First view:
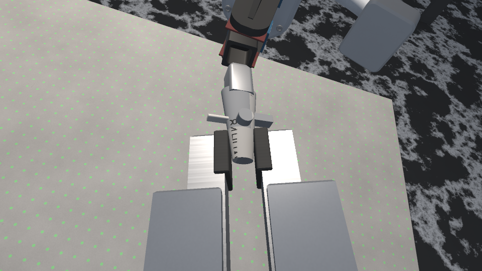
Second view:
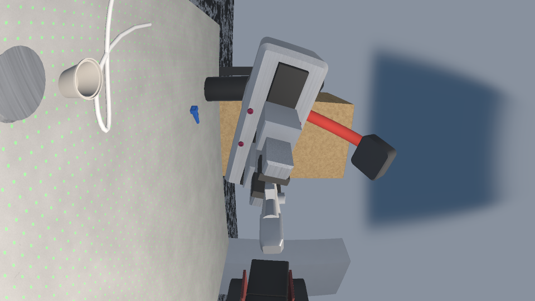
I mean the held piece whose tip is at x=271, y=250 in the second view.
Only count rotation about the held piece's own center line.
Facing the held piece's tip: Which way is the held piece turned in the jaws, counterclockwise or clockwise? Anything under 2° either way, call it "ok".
Counterclockwise
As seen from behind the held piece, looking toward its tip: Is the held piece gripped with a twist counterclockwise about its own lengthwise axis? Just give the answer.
No
